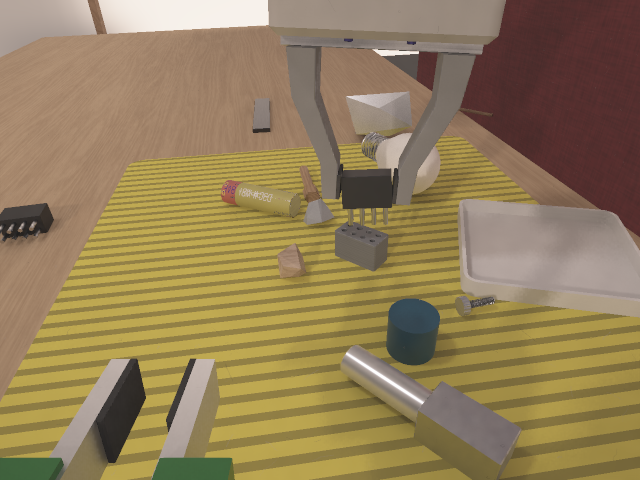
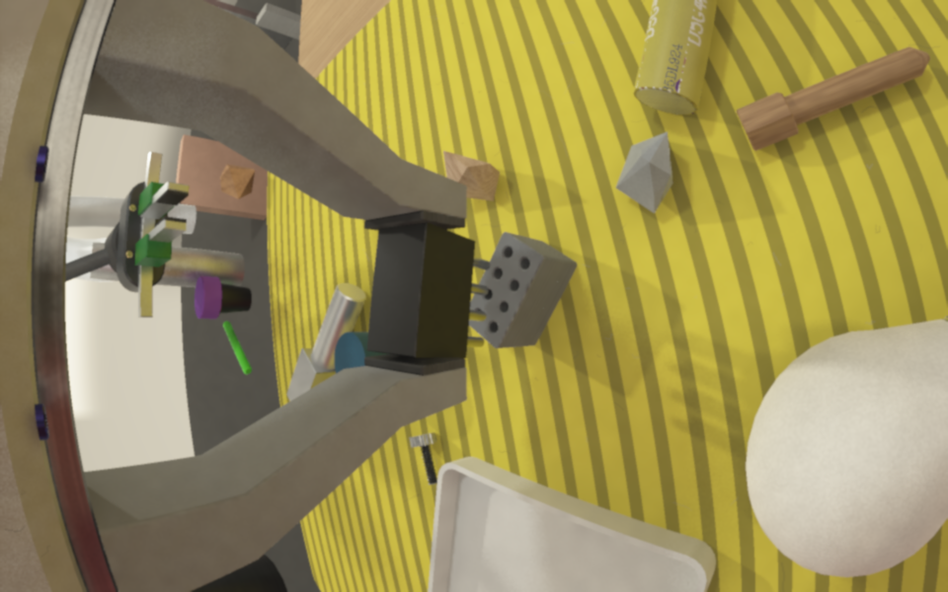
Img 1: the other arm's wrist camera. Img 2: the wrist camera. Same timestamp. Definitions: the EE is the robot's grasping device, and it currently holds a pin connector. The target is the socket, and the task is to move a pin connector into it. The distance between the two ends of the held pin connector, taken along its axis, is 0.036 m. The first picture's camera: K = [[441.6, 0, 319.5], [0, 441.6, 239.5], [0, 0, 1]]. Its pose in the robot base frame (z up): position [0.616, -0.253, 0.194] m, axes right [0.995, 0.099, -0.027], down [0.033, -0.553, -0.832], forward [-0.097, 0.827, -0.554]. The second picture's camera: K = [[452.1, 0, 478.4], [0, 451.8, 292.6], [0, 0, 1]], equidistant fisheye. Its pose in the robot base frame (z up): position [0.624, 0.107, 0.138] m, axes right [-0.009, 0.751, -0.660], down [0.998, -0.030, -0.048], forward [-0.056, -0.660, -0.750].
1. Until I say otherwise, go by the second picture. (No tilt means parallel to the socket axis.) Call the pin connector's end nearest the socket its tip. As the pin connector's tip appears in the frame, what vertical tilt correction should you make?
Tip tilted up
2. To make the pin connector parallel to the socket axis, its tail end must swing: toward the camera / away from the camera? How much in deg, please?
away, 8°
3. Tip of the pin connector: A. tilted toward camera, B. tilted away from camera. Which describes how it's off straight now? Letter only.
B
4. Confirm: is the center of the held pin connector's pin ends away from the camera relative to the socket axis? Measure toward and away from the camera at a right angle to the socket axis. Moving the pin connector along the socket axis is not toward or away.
yes
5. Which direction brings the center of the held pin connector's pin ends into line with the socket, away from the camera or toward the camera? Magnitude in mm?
toward, 2.4 mm
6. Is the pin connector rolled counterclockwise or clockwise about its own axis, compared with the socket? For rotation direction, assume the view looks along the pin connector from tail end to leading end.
counterclockwise
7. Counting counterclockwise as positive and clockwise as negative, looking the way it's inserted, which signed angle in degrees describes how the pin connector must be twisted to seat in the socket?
-30°
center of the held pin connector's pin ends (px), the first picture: (368, 222)
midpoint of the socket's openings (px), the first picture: (361, 232)
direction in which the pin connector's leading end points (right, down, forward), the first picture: [0.08, 0.91, 0.41]
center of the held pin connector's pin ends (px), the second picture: (472, 303)
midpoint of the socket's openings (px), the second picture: (500, 290)
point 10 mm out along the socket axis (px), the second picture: (480, 288)
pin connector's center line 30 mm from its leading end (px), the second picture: (409, 291)
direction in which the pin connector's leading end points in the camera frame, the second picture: [0.54, 0.12, 0.83]
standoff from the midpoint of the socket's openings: 10.6 mm
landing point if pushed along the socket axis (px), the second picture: (493, 304)
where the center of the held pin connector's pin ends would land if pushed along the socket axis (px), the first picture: (367, 234)
